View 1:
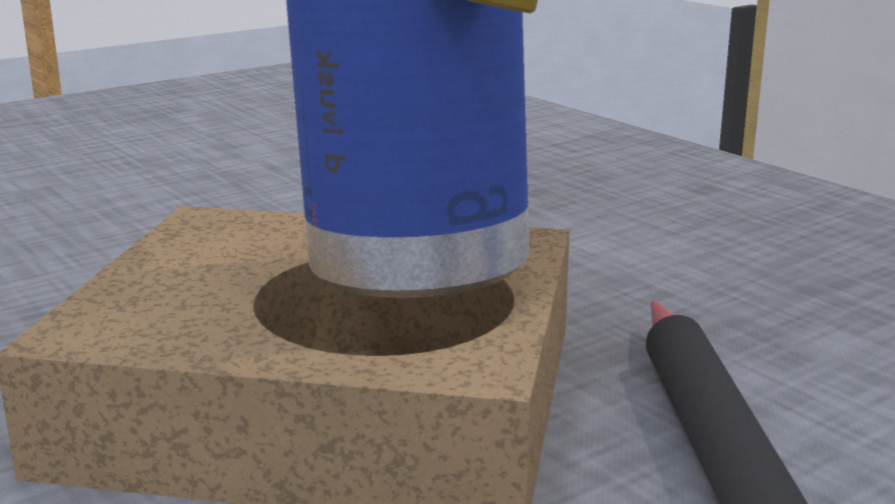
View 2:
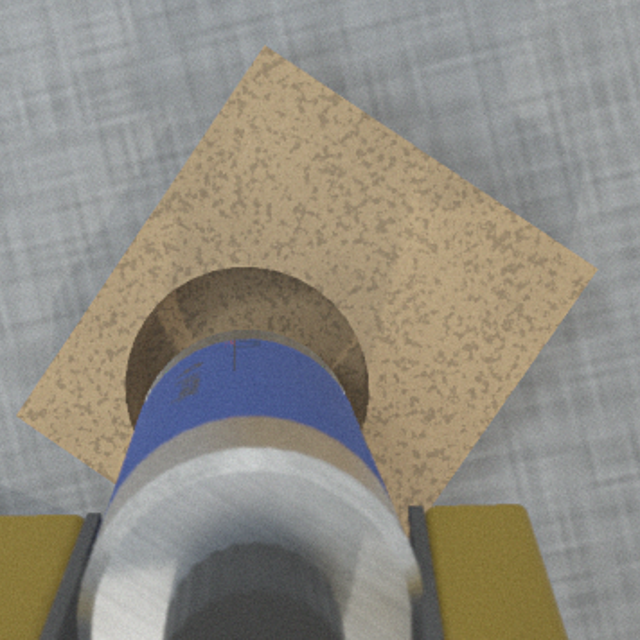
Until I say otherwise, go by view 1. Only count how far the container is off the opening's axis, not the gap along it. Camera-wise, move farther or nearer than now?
Nearer
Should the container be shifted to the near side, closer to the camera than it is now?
Yes
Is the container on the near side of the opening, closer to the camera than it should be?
No
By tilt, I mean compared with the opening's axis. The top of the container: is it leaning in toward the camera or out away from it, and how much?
Out away from the camera, 5.4 degrees
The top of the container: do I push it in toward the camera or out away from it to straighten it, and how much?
In toward the camera, 5.4 degrees
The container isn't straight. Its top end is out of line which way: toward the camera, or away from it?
away
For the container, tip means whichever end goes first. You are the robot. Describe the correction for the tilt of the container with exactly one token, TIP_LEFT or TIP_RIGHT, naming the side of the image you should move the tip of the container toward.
TIP_LEFT
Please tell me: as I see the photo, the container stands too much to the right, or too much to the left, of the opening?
Too much to the right
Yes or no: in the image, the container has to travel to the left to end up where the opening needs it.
Yes
